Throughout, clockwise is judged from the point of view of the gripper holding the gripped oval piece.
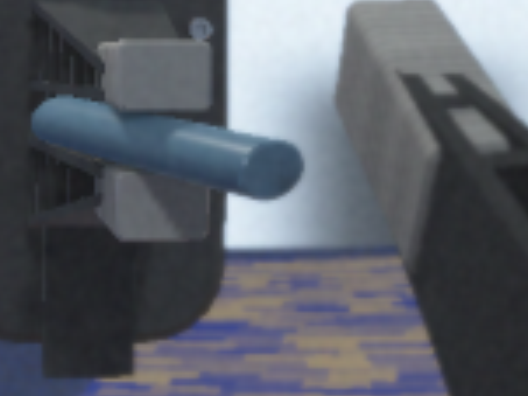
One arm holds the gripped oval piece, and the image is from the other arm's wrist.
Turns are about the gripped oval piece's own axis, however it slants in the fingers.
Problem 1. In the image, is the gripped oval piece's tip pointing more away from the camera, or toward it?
Toward
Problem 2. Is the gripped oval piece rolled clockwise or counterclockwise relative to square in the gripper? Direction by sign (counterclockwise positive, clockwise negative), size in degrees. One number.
-5
